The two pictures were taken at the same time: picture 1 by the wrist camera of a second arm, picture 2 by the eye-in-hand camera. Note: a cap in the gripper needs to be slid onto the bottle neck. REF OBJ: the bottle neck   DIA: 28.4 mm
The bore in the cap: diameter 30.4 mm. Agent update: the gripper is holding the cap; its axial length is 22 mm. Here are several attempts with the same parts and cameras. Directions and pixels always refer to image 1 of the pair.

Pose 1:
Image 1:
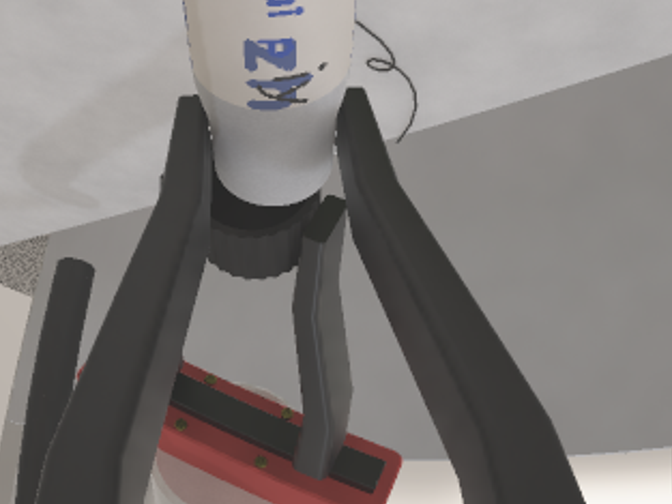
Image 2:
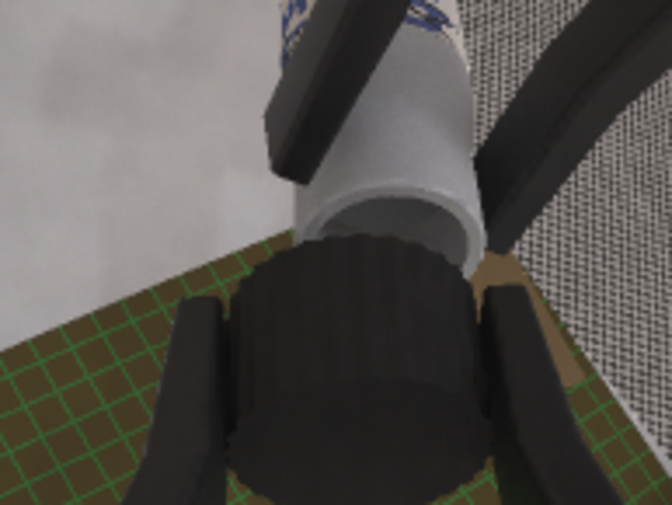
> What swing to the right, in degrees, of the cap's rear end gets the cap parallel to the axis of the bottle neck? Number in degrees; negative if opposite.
-1

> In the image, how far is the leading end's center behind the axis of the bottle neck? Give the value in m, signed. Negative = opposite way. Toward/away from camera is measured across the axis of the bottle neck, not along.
+0.0030

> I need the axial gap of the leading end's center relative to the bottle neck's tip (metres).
0.0120

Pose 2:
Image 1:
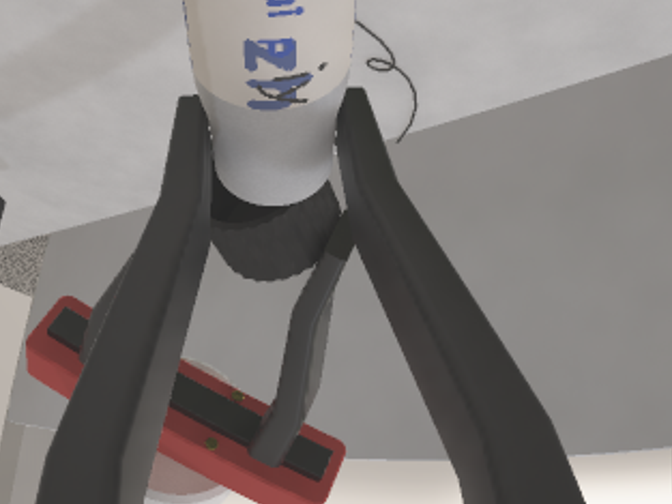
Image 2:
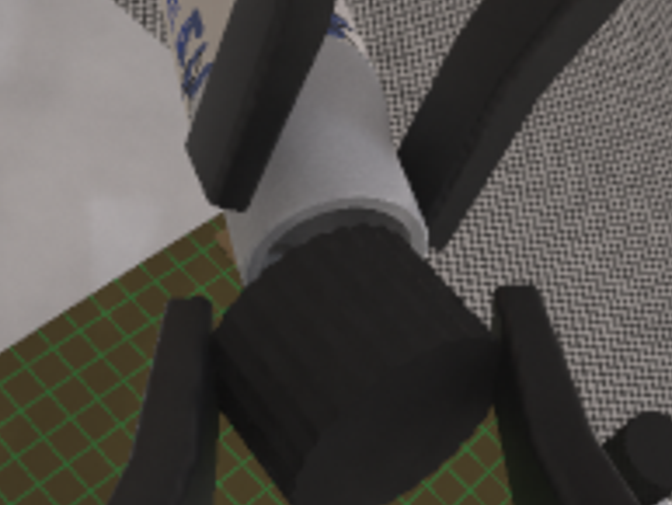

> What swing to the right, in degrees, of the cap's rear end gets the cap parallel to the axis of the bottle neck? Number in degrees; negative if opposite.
-18

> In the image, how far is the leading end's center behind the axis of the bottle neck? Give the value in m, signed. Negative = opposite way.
+0.0026

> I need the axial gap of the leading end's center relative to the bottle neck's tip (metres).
0.0098

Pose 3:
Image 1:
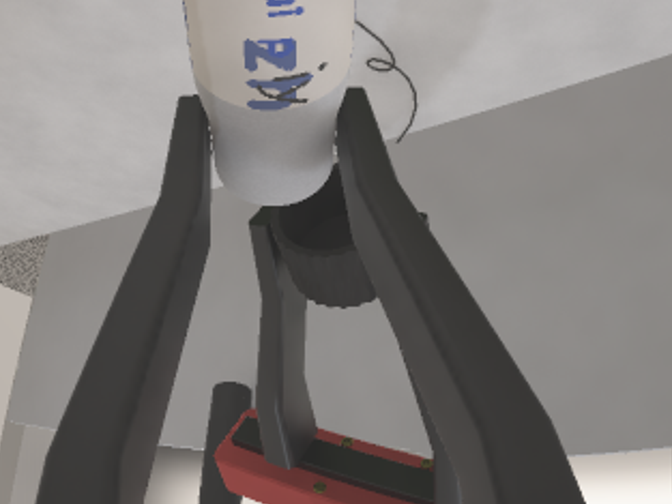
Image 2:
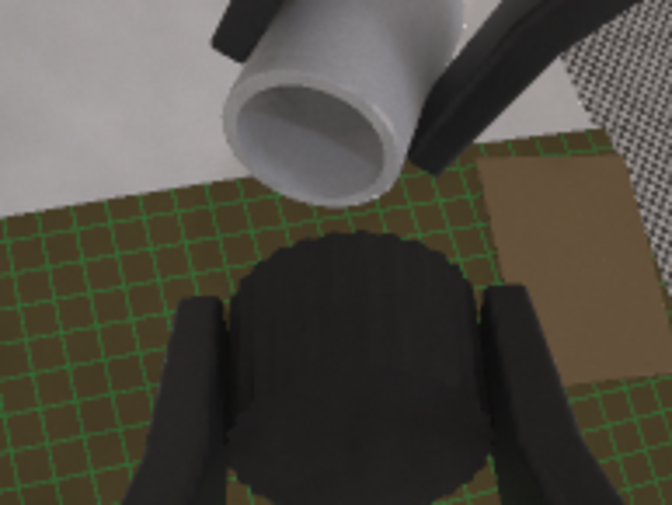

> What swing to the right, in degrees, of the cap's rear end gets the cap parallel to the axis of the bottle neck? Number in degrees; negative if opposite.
-15

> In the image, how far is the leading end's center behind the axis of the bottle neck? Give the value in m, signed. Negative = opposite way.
+0.0026

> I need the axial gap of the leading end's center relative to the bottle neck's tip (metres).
0.0236
